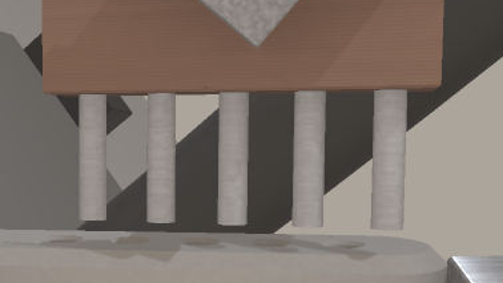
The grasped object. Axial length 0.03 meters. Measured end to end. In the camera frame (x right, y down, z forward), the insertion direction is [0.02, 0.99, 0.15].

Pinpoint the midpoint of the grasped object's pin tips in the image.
[232, 223]

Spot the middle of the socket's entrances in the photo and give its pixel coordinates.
[198, 241]

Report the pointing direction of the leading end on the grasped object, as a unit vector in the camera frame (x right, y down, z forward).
[0.00, 1.00, 0.08]

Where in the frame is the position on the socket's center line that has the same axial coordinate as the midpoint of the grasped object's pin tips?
[199, 216]

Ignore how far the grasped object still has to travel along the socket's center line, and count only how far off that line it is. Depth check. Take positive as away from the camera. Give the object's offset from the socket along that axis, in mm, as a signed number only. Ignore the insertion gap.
-4.5

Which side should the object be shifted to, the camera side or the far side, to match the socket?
The far side, 4.5 mm.

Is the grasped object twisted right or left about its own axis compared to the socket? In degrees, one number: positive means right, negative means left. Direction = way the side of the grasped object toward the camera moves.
-9

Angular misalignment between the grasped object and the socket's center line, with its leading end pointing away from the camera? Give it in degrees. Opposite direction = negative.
-4

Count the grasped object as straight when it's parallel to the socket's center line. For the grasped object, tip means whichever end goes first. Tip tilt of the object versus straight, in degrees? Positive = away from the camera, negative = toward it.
-4°

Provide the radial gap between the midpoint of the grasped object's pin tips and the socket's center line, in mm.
5.8
